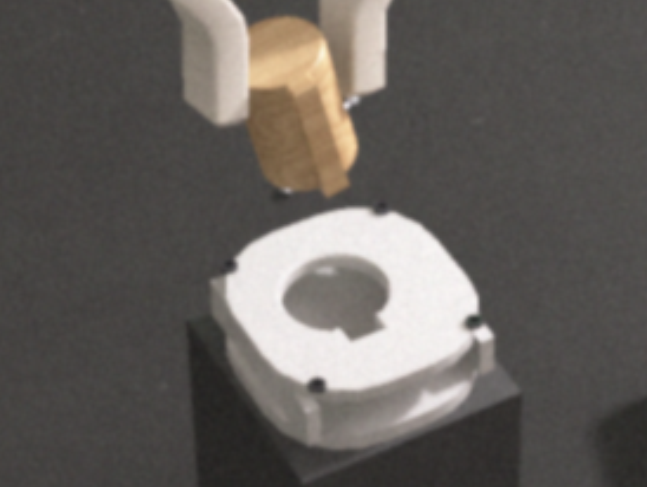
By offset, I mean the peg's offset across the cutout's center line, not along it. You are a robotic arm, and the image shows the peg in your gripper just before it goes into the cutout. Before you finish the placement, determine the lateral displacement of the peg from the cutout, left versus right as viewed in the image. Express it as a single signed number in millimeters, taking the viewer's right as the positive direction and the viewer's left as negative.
-4.2 mm
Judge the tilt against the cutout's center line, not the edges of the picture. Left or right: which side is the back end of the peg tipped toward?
Left
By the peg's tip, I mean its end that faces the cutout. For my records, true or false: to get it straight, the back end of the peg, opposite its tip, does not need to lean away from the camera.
False
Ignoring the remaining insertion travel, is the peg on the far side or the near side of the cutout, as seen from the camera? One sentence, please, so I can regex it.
It is on the far side.
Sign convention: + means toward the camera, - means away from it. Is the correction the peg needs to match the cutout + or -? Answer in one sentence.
The correction is +.
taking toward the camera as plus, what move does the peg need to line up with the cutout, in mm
+8.5 mm
